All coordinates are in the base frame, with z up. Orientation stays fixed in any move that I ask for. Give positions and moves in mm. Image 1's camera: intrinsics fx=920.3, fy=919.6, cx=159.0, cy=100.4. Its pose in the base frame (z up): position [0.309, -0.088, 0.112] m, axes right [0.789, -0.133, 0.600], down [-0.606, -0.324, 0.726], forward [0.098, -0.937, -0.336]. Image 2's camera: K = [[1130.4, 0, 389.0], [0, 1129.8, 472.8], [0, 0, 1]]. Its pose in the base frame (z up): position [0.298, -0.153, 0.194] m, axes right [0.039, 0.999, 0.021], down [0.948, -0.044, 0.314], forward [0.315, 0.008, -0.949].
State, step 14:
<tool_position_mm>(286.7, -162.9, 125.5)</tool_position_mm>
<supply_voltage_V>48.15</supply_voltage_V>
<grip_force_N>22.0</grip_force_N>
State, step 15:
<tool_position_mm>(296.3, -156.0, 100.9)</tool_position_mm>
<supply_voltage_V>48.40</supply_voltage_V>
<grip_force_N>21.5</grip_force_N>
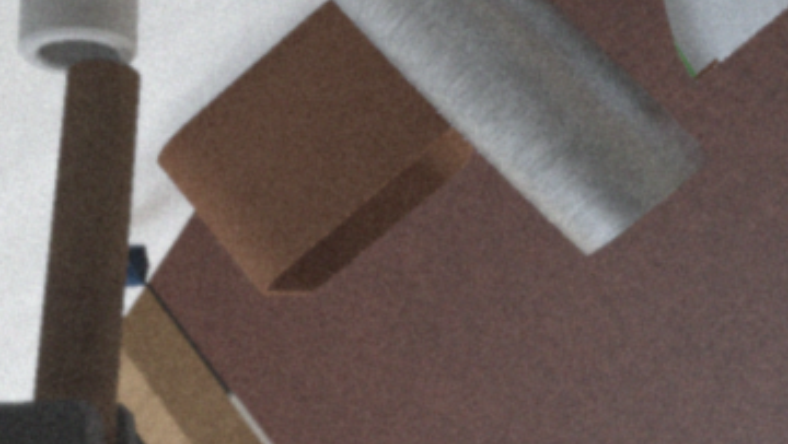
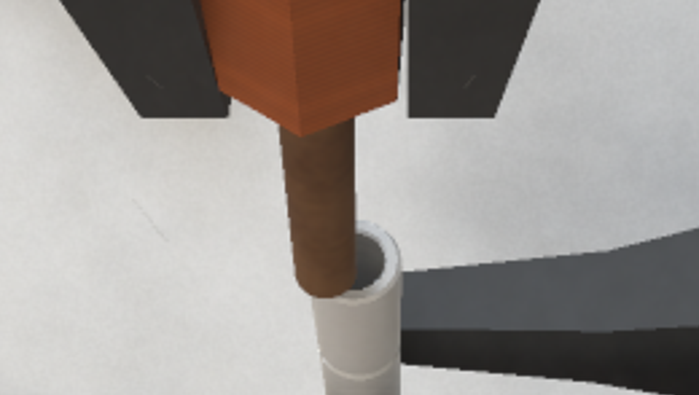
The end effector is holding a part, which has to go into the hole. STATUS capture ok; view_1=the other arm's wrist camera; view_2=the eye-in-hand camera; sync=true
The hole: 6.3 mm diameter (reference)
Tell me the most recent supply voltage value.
48.40 V
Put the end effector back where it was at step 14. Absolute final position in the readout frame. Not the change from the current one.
(286.7, -162.9, 125.5)
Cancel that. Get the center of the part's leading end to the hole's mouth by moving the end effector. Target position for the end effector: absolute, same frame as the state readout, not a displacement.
(295.2, -153.2, 99.7)
